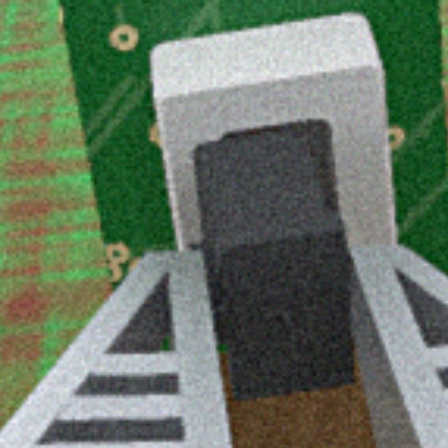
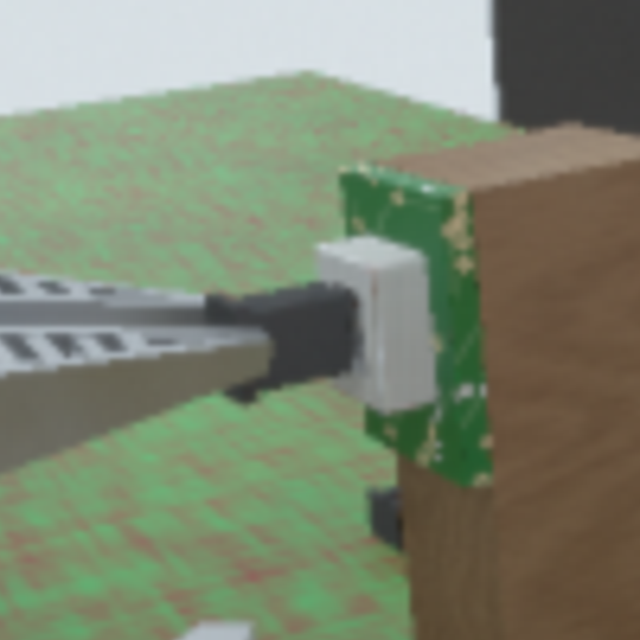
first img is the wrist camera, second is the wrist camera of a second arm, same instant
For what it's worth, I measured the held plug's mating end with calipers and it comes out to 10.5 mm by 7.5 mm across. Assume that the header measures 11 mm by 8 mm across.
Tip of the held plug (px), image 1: [249, 198]
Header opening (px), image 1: [280, 190]
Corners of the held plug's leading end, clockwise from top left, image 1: [191, 142], [297, 125], [306, 252], [204, 267]
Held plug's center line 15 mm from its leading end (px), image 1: [286, 310]
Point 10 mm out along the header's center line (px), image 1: [296, 268]
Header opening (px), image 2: [349, 329]
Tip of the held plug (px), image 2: [337, 326]
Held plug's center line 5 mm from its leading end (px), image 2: [302, 333]
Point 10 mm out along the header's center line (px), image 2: [276, 346]
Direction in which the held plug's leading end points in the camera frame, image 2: [0.83, -0.26, 0.49]
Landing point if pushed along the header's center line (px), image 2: [341, 325]
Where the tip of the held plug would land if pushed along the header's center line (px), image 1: [249, 194]
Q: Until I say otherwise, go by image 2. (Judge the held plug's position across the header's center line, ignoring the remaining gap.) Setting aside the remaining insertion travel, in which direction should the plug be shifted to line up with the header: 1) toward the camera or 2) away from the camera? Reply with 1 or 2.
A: 1
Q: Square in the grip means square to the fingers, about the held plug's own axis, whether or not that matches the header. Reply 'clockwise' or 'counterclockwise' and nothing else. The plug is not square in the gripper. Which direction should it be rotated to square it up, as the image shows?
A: clockwise
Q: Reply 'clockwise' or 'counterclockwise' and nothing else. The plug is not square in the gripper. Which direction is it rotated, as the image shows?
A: counterclockwise
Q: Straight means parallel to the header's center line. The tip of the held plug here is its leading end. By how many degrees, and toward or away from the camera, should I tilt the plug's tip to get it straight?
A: 4 degrees, toward the camera.
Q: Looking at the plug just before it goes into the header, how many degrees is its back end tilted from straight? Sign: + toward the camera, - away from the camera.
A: +4°
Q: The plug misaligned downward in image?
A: No
